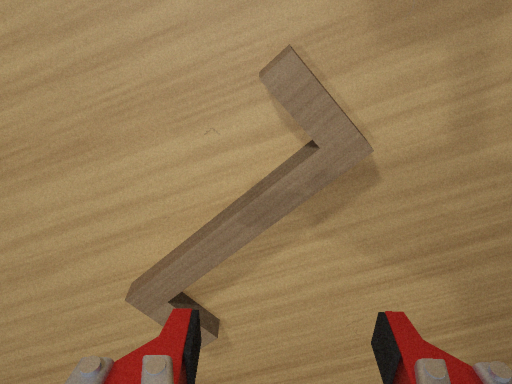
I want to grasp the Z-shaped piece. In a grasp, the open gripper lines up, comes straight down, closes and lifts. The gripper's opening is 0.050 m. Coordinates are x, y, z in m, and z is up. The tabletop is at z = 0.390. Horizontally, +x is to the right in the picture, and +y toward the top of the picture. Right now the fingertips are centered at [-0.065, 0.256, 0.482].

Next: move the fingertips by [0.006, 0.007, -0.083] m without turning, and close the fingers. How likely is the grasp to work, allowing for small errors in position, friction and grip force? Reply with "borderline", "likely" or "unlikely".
borderline

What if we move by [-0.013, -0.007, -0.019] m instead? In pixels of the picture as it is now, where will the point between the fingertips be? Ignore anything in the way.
[245, 296]

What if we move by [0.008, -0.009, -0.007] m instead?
[308, 326]
